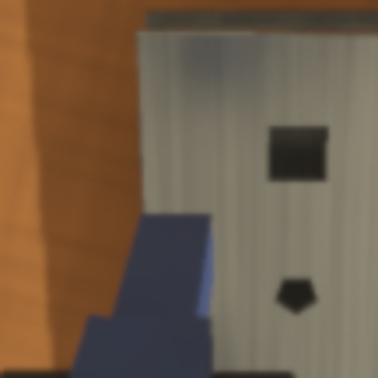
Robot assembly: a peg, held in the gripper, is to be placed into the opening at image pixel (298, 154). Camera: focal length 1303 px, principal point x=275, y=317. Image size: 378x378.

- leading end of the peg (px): x=177, y=246
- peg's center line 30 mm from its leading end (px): x=156, y=351
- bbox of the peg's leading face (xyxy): [140, 212, 213, 278]
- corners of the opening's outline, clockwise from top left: x=268, y=125, x=328, y=125, x=327, y=182, x=268, y=182
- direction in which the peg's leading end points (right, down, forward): [0.01, -0.43, 0.90]
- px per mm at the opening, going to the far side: 6.1
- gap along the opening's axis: 42 mm
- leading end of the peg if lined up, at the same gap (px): x=302, y=254
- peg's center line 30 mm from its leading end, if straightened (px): x=157, y=349

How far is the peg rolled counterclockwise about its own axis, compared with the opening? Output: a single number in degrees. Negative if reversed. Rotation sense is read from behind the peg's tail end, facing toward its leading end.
0

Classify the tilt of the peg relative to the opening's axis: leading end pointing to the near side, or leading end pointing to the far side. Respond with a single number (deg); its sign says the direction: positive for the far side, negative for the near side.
0
